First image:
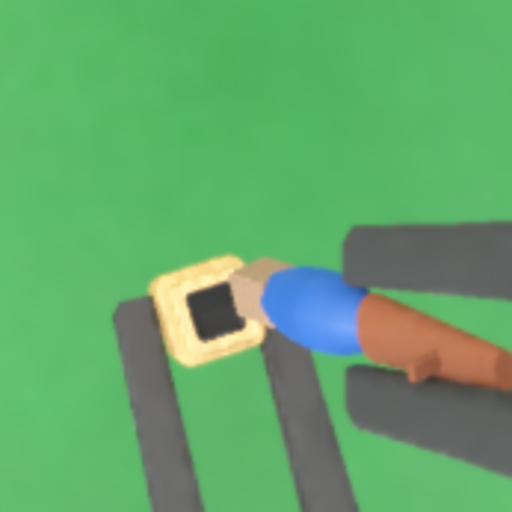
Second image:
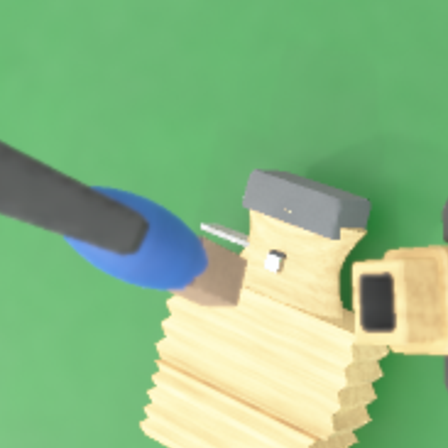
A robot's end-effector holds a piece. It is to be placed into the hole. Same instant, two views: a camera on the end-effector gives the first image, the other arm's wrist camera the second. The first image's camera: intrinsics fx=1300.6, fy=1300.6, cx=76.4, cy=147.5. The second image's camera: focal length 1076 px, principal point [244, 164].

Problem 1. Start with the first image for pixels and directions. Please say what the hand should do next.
Tilt the piece's rear end 24° to the left and 10° toward the top of the picture, pivoting on its leading end. Move the piece 2.2 mm to the left and 3.5 mm toward the bottom of the picture. Then guide it straight in.

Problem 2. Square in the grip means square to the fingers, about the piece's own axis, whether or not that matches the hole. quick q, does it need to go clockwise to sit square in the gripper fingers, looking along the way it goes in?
yes
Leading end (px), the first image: [251, 286]
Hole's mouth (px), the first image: [215, 311]
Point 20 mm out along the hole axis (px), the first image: [234, 314]
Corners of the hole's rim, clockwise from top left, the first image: [185, 295], [231, 281], [246, 327], [200, 341]
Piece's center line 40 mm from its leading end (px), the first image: [470, 358]
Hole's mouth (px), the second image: [376, 302]
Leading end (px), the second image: [225, 283]
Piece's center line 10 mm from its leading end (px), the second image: [167, 255]
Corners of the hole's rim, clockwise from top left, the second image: [359, 276], [392, 274], [395, 330], [362, 329]
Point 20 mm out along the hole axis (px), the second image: [238, 309]
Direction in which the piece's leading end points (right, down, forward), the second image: [0.64, 0.39, 0.67]
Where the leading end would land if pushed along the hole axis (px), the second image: [362, 278]
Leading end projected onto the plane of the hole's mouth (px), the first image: [230, 286]

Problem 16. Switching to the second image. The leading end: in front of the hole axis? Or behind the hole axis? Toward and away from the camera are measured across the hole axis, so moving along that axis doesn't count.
Behind

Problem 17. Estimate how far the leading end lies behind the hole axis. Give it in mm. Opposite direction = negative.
2.7

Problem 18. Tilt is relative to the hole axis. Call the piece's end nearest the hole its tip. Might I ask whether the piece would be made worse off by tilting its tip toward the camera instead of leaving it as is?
No
